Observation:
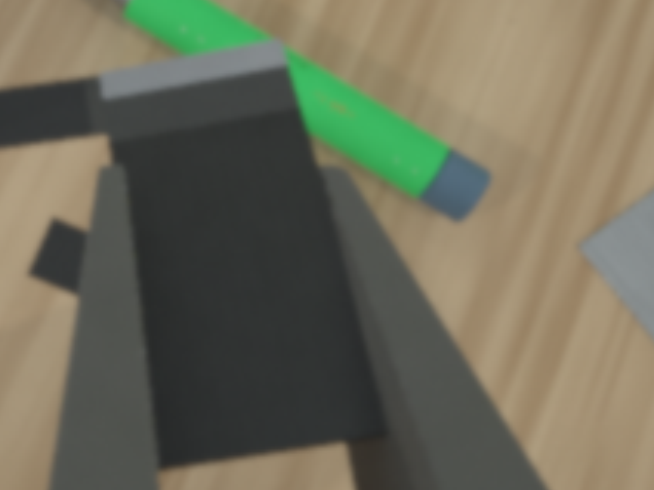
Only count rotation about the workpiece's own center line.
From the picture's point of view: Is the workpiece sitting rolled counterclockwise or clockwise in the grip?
Counterclockwise
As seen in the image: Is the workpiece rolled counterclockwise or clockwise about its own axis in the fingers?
Counterclockwise
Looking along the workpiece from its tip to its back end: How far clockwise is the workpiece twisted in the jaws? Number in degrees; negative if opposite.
12.3
